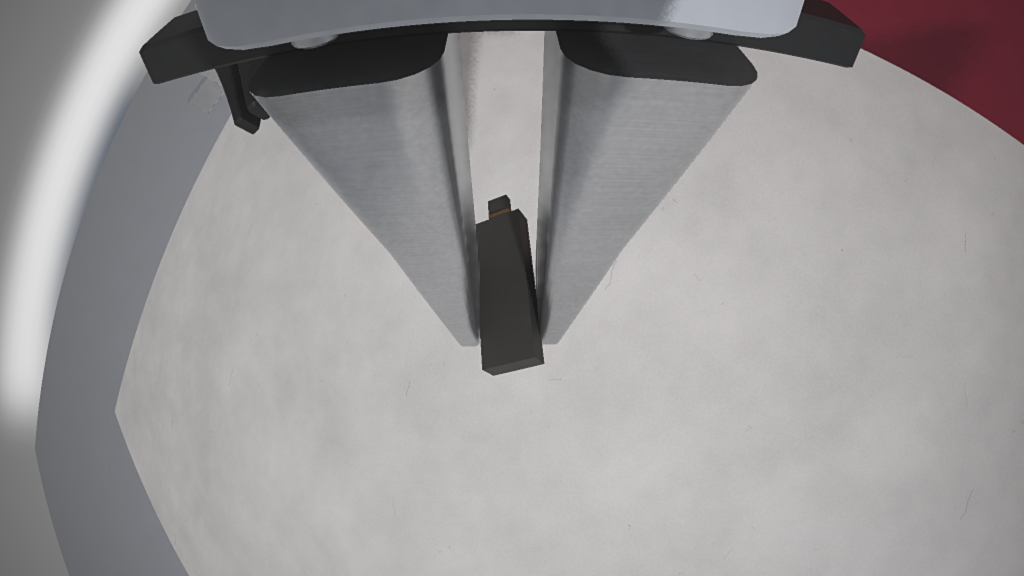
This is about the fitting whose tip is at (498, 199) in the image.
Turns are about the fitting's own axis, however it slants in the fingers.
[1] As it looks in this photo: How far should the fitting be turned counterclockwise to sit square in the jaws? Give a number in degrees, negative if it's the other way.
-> -26
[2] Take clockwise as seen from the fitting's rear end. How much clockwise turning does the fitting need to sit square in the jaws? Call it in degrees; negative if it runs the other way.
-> 26
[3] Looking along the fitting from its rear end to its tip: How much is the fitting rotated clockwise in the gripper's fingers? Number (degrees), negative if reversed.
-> -26
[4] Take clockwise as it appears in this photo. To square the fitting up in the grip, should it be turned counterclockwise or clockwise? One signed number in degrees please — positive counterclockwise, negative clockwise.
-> -26
